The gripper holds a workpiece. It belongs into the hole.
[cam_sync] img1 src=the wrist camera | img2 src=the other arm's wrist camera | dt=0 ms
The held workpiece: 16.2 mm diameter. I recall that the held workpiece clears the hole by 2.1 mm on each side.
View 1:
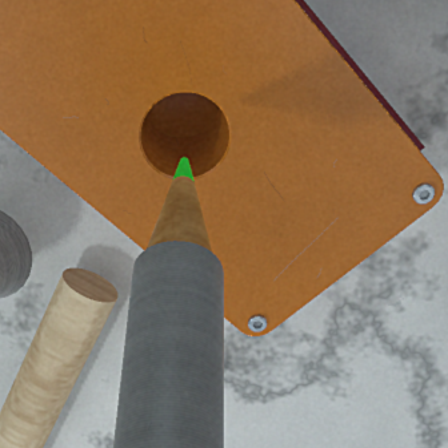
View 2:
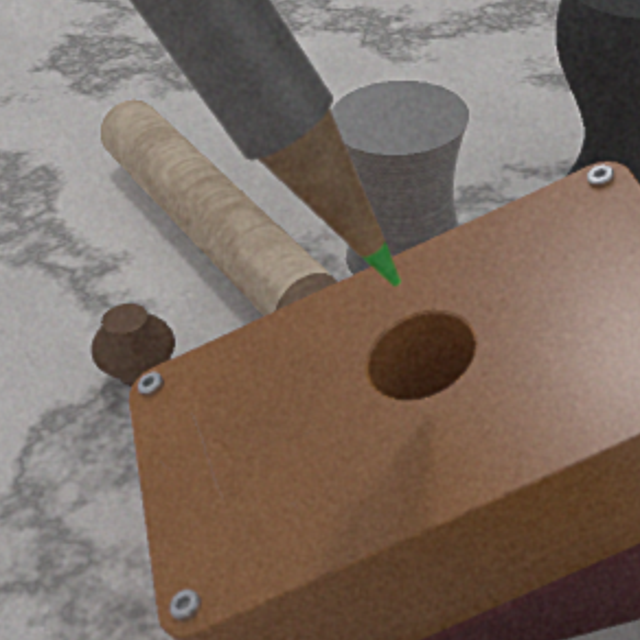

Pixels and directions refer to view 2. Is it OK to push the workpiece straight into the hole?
Not yet. Swing the workpiece's tail end 8° to the right and 14° nearer to the camera, pivoting on its leading end. Move the workpiece 1.8 mm to the left. Then push it straight in.
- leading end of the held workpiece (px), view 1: (184, 160)
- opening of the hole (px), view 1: (185, 137)
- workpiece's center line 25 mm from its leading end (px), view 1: (179, 246)
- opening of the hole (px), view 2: (420, 354)
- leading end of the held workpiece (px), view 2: (397, 283)
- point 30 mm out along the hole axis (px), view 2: (360, 234)
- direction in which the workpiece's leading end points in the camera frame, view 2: [0.50, 0.67, 0.55]
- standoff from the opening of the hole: 18.0 mm
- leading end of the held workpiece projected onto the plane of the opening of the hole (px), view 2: (430, 352)
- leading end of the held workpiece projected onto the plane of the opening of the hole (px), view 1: (181, 130)
